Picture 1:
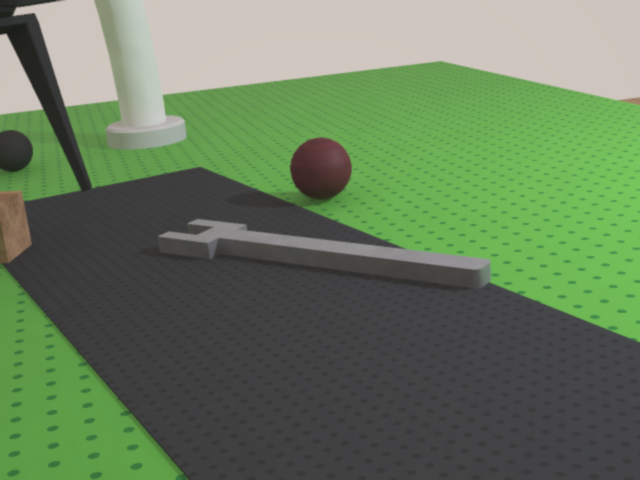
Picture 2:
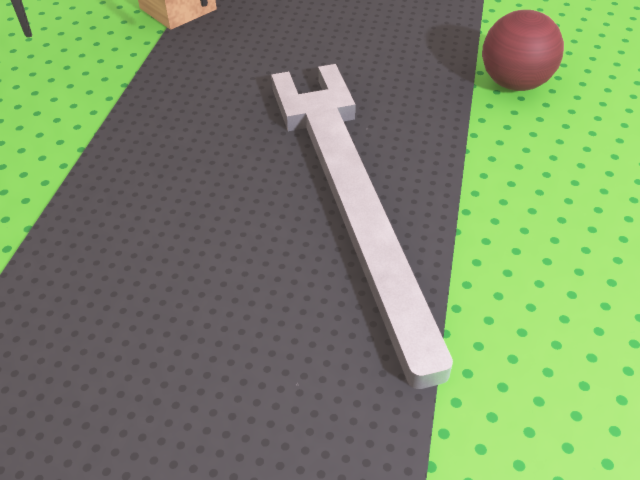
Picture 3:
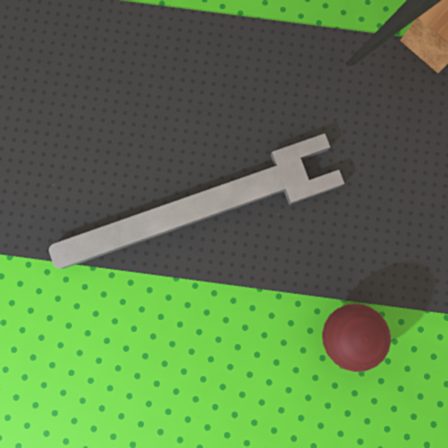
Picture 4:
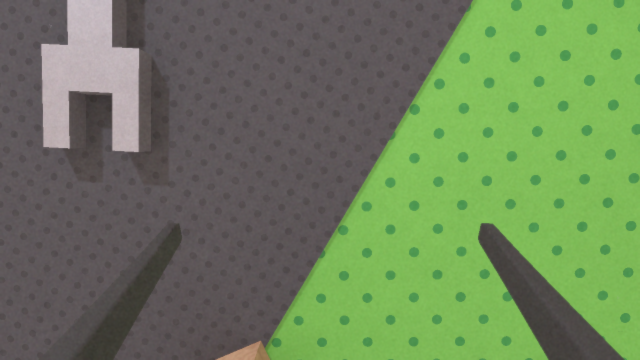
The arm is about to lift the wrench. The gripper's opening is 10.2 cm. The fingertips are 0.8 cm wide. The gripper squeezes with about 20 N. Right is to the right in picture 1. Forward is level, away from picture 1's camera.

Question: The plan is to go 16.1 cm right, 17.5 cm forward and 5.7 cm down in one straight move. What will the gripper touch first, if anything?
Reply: The wrench
